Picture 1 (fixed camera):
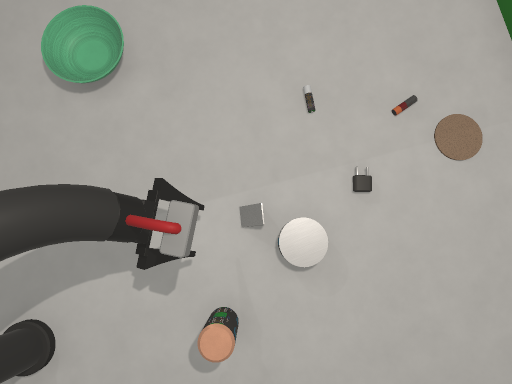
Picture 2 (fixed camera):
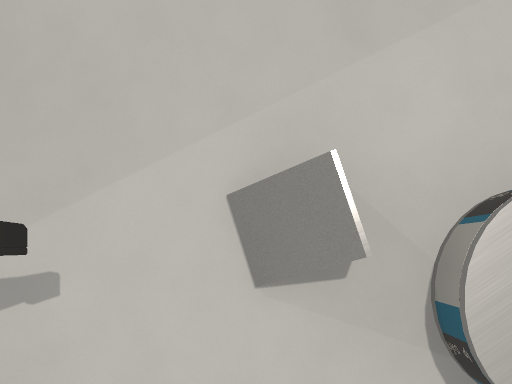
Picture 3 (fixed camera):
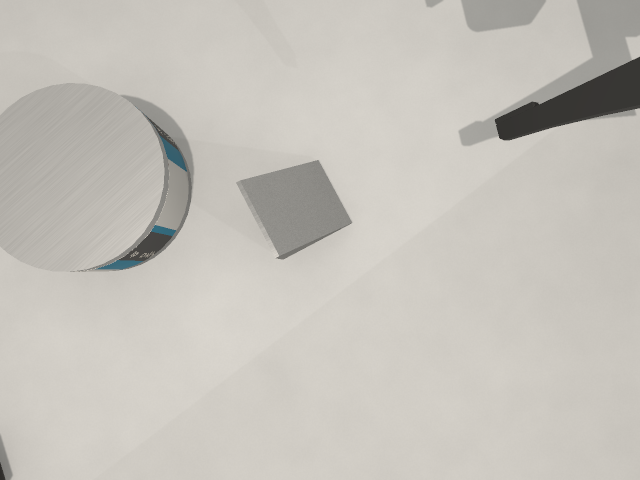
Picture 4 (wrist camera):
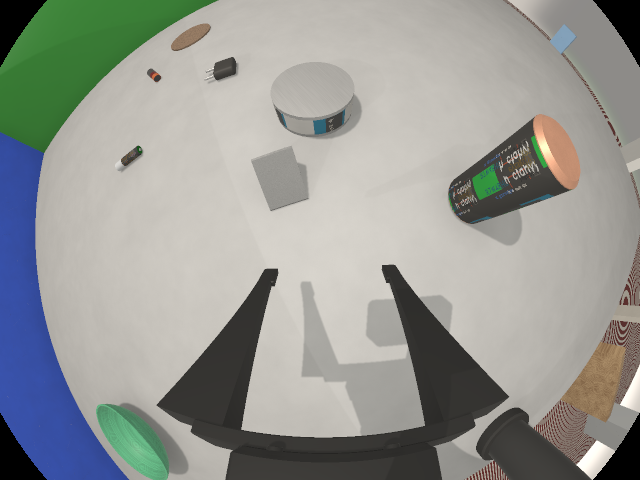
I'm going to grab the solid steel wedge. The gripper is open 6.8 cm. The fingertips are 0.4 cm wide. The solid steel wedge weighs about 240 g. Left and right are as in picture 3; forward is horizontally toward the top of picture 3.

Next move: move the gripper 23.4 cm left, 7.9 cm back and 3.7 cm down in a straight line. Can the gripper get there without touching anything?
No
